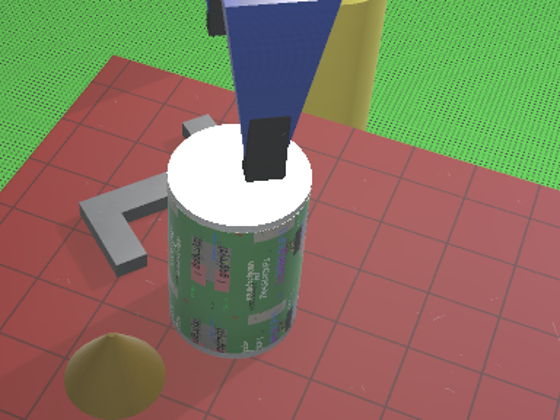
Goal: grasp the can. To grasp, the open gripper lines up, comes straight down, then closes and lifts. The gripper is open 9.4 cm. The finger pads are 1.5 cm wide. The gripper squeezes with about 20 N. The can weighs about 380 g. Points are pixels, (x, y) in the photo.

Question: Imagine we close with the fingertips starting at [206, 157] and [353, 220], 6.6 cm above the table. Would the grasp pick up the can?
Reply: No
